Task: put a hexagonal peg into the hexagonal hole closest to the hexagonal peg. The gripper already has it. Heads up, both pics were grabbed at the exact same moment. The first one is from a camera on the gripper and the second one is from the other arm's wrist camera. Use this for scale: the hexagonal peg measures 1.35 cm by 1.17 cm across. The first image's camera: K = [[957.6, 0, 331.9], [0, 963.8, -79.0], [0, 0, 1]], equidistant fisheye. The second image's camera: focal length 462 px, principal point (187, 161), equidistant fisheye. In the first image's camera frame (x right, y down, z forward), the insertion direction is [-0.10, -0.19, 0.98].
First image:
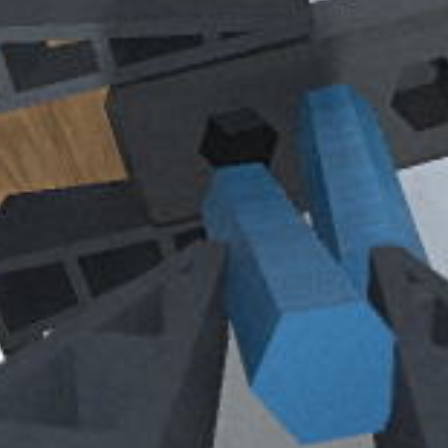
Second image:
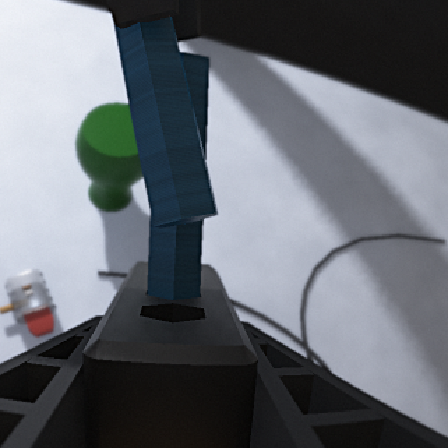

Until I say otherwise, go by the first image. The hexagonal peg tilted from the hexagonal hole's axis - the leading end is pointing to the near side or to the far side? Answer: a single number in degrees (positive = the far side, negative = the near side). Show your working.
Leading end at (244, 202)
50 mm back along its center line: (291, 295)
If it were straight, that would be at (252, 414)
The difference has a component of 105.0 px to the near side
At about 7.43 px/mm, that's 105.0 / 7.43 = 14.1 mm
Its rear end leans asin(14.1 / 50) = 16° that way, so its leading end points to the far side
Answer: 16

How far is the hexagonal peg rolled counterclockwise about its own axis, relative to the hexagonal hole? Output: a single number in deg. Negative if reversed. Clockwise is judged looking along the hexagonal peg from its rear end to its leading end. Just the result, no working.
-8

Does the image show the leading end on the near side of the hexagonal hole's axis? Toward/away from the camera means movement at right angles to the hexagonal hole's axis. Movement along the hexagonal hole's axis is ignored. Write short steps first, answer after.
The first image: leading end at (244, 202), hexagonal hole at (238, 143)
The second image: leading end at (187, 220), hexagonal hole at (172, 312)
Let g be the gap along the axis, d the offset away from the first image's camera, and s the offset to the right in the first image
s ≈ 0.6 mm
In the first image it looks 9.1 mm out along the axis: 0.41 g + 0.91 d = 9.1
In the second image it looks 17.2 mm out along the axis: 0.96 g - 0.06 d + 0.26 s = 17.2
Solving: g = 17.9 mm, d = 1.9 mm
Answer: No

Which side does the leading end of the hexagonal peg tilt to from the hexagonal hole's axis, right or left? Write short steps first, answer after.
Leading end at (244, 202)
50 mm back along its center line: (291, 295)
If it were straight, that would be at (252, 414)
The difference has a component of 42.4 px right
At about 9.56 px/mm, that's 42.4 / 9.56 = 4.4 mm
Its rear end leans asin(4.4 / 50) = 5° that way, so its leading end points left
Answer: Left
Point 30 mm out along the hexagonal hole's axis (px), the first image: (240, 231)
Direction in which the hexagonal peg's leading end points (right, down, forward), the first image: [-0.19, 0.09, 0.98]
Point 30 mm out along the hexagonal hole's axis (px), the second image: (179, 156)
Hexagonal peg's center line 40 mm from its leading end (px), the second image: (146, 33)
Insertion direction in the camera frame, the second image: [-0.04, 1.00, -0.05]
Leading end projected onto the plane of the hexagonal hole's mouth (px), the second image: (183, 312)
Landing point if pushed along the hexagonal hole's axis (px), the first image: (242, 153)

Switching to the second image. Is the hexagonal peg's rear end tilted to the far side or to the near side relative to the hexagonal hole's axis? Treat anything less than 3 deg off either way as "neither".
Far side

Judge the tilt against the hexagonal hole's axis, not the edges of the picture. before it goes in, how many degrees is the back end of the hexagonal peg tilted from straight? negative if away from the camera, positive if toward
-9°
